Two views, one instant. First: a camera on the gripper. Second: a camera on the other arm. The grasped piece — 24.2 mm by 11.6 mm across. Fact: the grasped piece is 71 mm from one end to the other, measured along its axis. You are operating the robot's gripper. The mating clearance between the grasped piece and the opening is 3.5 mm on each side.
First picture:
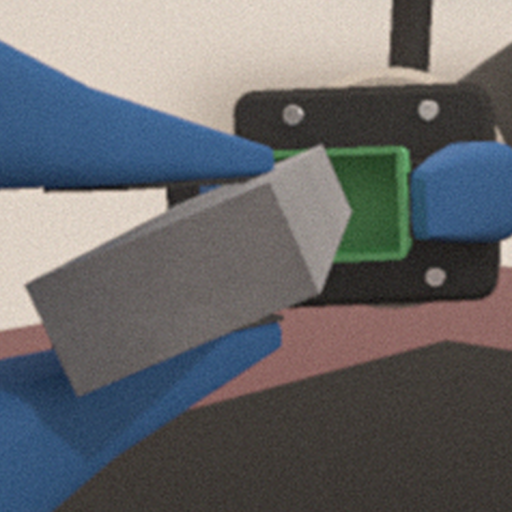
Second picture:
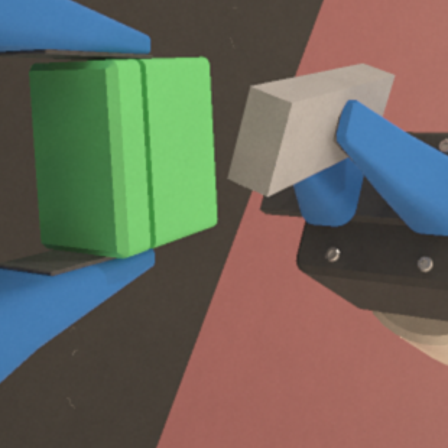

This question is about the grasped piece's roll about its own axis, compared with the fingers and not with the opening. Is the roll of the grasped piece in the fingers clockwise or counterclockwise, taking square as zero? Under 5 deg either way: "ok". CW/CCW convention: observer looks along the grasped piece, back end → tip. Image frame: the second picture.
counterclockwise

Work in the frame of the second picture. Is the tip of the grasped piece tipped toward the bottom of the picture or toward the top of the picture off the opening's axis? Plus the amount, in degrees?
4 deg down

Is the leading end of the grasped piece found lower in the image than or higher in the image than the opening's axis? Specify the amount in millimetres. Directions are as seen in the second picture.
3.8 mm lower

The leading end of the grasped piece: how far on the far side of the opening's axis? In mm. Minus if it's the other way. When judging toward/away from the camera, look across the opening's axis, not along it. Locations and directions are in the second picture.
-0.5

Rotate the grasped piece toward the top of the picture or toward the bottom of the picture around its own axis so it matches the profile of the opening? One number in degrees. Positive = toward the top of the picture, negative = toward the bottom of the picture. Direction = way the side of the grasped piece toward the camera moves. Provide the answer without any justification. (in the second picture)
21

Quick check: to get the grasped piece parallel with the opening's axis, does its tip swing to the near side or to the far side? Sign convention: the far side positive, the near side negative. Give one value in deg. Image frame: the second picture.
3
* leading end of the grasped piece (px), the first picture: [265, 208]
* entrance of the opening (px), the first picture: [314, 206]
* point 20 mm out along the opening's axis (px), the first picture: [298, 211]
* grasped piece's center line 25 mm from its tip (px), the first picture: [243, 227]
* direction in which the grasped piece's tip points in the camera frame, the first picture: [-0.12, -0.08, 0.99]
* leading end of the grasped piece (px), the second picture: [258, 142]
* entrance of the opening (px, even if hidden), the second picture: [171, 141]
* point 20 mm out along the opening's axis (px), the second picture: [230, 131]
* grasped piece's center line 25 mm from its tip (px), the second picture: [305, 125]
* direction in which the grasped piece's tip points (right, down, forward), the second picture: [-0.40, 0.14, -0.91]
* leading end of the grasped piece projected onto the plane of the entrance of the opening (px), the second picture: [177, 159]
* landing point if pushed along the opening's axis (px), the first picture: [293, 200]
